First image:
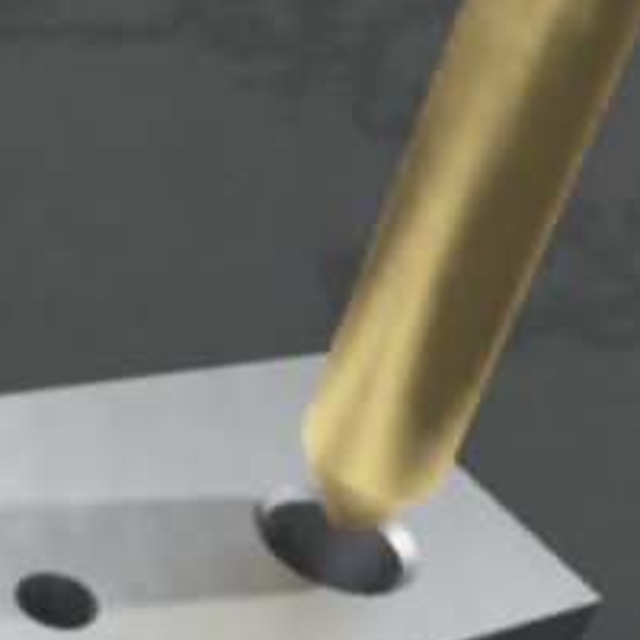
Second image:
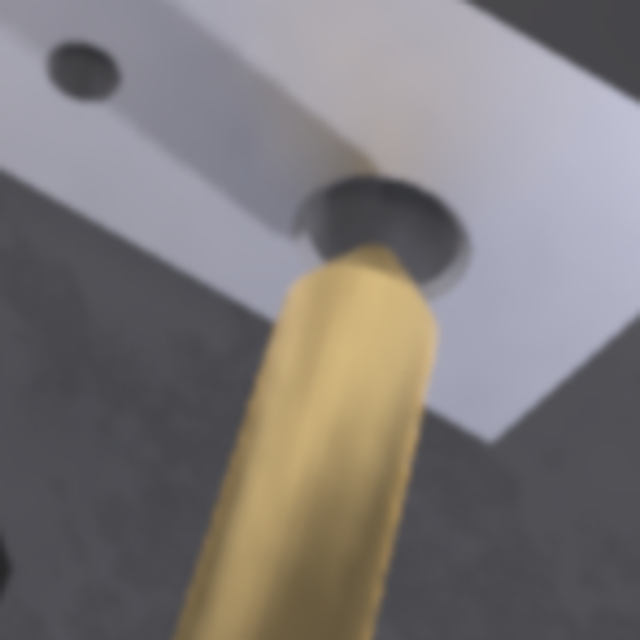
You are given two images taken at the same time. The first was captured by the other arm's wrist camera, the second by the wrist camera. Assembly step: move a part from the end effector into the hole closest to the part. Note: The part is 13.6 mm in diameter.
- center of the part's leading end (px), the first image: [346, 519]
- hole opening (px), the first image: [336, 537]
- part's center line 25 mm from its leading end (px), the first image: [436, 296]
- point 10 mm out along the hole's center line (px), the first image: [373, 451]
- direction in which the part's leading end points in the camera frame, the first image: [-0.30, 0.82, 0.48]
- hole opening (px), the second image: [380, 242]
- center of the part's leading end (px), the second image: [377, 260]
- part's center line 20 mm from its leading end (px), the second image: [331, 427]
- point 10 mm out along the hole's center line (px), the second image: [365, 321]
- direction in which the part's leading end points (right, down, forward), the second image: [0.29, -0.57, 0.77]
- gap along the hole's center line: 2.3 mm
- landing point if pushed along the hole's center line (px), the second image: [380, 243]
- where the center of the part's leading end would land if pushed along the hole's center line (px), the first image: [338, 538]
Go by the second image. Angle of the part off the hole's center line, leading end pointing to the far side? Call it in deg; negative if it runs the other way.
0
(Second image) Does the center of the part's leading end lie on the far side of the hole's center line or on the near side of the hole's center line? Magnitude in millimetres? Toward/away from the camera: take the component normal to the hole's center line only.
0.2 mm to the far side
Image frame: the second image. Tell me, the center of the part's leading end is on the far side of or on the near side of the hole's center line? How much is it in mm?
0.2 mm to the far side
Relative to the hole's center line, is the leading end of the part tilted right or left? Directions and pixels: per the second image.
right
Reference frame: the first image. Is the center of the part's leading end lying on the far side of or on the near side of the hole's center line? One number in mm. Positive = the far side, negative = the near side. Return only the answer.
0.0
